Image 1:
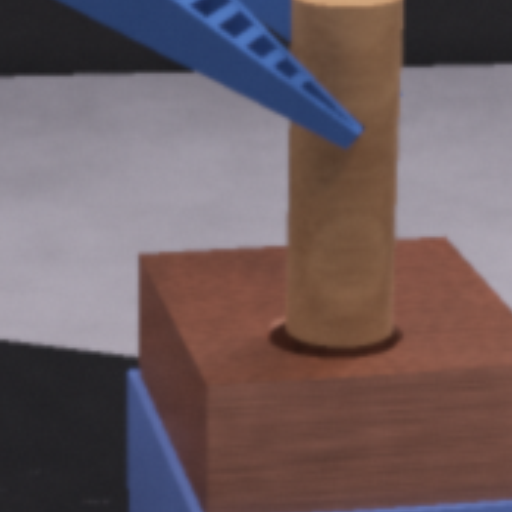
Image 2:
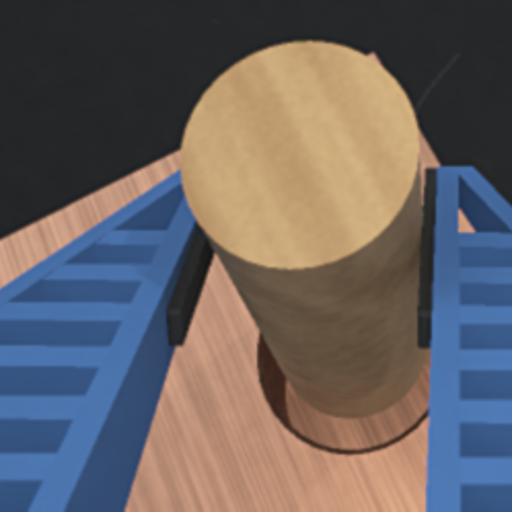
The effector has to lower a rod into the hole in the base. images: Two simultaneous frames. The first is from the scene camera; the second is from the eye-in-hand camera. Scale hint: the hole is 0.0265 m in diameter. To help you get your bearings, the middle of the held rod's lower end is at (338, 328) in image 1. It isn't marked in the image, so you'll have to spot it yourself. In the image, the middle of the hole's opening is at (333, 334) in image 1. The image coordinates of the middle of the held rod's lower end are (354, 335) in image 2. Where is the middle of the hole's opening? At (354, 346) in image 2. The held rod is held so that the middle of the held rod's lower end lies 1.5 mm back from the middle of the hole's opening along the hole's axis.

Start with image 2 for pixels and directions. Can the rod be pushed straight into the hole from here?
Yes. It's lined up and straight, so push it straight in.
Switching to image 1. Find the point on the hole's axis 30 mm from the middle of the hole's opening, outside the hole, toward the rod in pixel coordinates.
(336, 194)
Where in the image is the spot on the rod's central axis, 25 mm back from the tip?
(341, 211)
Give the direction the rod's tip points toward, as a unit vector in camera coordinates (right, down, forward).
[0.01, 0.94, 0.35]
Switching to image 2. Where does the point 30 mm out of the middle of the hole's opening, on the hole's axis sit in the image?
(337, 287)
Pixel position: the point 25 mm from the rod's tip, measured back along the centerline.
(339, 286)
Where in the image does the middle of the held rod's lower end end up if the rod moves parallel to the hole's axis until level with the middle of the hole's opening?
(354, 338)
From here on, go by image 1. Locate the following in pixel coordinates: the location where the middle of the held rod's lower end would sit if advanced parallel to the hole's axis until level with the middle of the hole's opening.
(338, 334)
